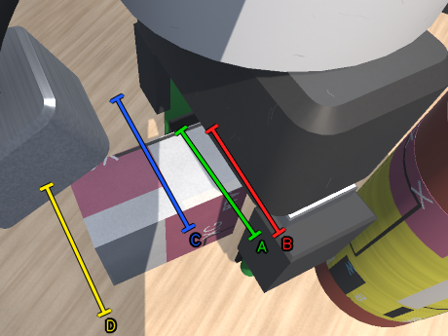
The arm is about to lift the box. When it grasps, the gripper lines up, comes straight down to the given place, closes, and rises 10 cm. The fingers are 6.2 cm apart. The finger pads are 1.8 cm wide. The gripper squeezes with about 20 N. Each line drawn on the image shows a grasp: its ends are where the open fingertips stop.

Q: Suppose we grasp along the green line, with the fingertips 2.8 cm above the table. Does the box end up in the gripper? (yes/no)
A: yes
